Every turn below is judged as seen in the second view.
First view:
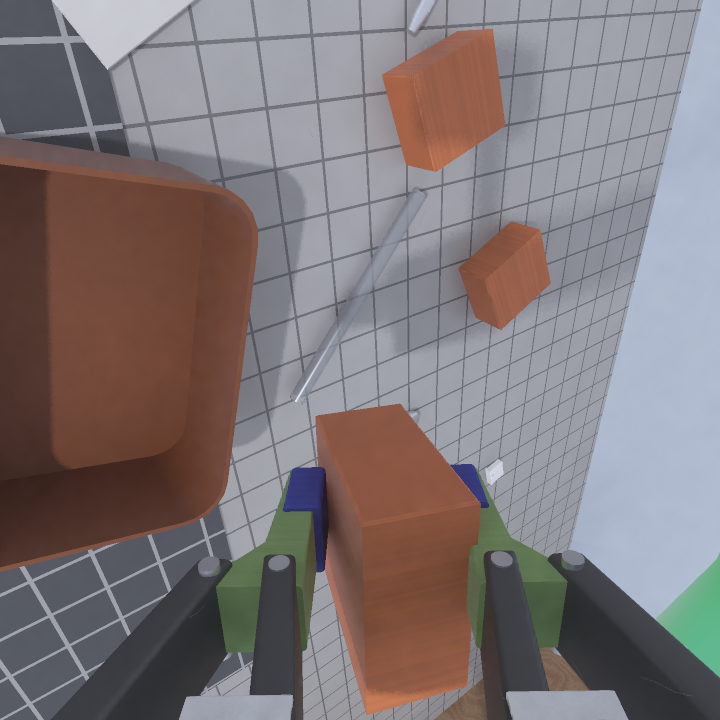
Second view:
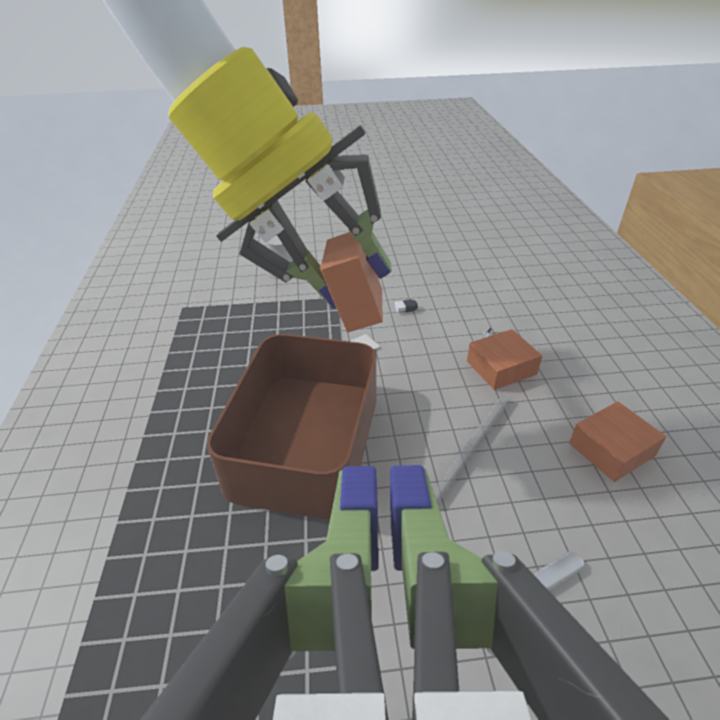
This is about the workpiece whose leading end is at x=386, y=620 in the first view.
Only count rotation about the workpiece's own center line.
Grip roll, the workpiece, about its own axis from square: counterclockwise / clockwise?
clockwise
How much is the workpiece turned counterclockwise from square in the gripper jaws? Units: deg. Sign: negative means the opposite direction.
-16
